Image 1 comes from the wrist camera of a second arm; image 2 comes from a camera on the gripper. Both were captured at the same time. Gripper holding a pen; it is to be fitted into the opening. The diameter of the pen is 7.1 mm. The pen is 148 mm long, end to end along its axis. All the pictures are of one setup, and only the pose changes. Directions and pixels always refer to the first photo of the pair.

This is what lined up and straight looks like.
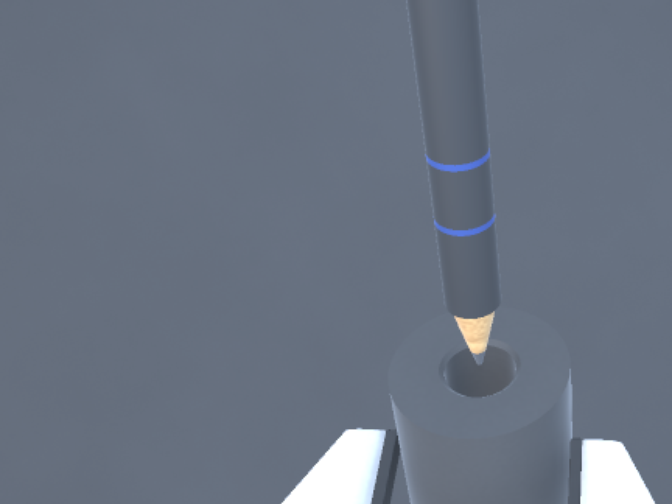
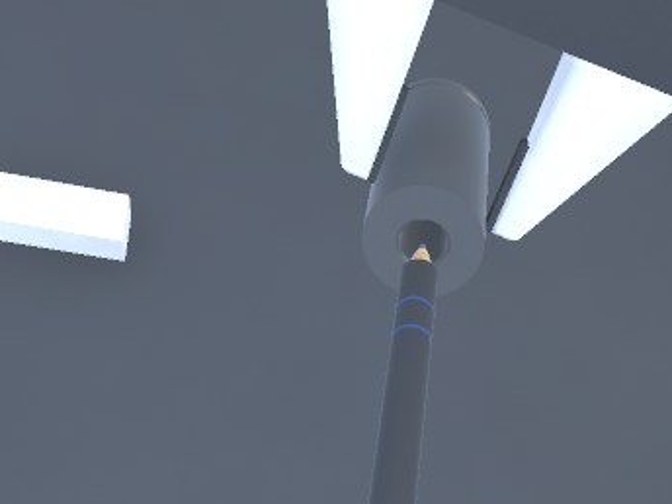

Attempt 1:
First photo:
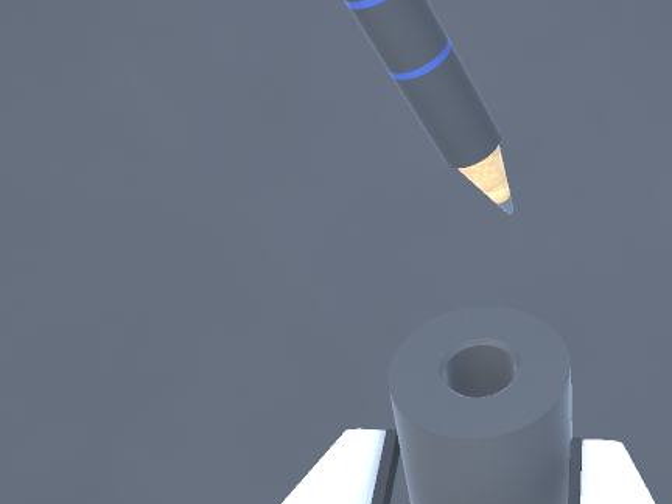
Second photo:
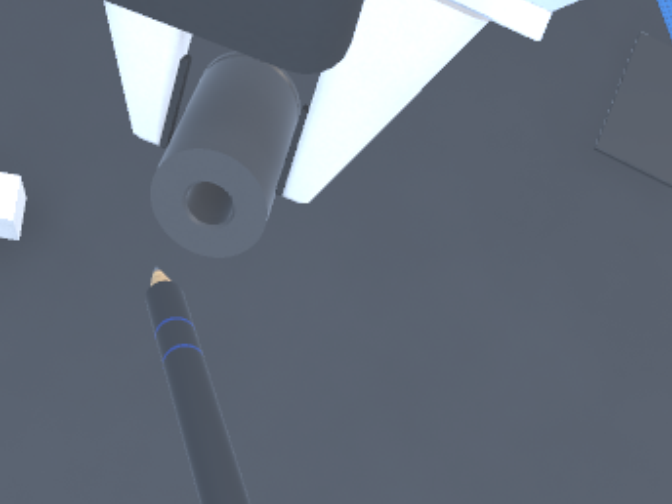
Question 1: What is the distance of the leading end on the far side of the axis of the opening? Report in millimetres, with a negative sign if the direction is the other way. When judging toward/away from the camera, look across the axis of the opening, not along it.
2
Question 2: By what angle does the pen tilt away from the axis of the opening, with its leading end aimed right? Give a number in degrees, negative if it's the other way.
21
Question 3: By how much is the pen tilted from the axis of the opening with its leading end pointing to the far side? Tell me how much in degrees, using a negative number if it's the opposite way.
5
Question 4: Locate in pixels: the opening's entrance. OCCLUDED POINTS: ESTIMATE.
x=479, y=366

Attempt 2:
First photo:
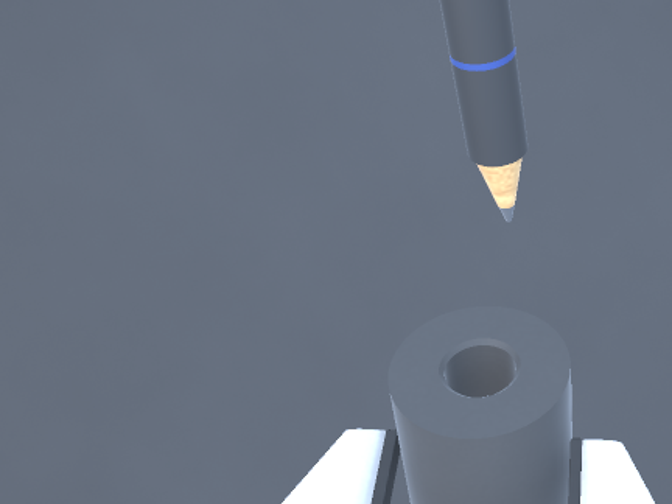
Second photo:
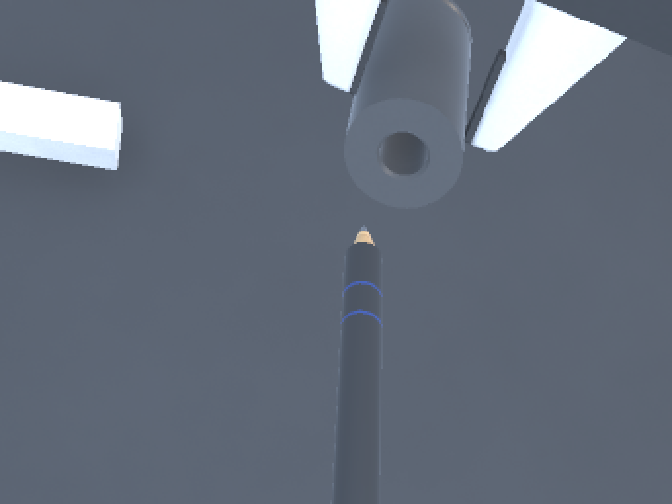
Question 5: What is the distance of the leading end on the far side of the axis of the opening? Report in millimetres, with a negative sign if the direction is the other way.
5
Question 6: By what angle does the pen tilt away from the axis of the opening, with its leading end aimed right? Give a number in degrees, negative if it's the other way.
4
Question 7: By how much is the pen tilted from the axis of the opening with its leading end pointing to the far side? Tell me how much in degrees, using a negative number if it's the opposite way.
4
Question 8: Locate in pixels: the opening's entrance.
x=479, y=366

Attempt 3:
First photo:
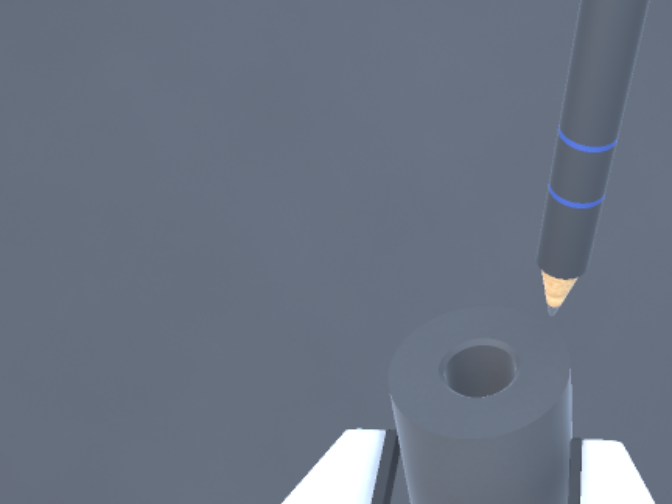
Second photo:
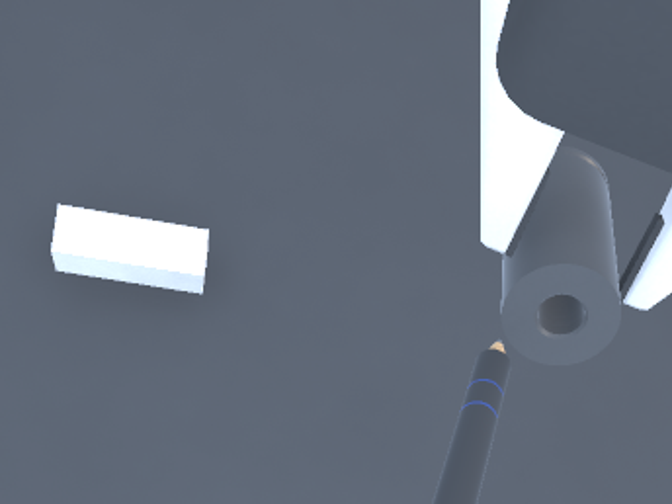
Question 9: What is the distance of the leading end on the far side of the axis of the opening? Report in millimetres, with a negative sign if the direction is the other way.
9
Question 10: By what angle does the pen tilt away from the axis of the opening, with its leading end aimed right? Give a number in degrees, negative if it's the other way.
-9
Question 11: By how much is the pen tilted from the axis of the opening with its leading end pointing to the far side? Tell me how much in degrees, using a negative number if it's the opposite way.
8
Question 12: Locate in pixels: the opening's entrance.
x=479, y=366
